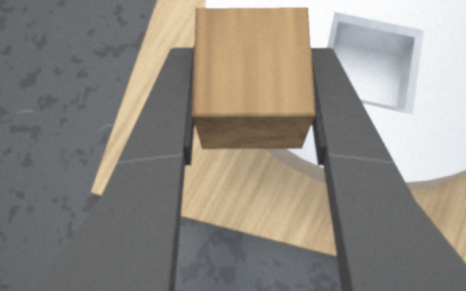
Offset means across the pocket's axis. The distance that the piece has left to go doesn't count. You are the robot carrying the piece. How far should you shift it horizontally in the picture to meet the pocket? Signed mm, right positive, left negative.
+27 mm

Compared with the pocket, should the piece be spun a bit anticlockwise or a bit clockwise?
clockwise

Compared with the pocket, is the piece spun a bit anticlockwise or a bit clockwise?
anticlockwise

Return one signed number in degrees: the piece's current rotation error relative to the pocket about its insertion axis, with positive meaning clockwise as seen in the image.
-14

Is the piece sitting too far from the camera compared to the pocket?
No
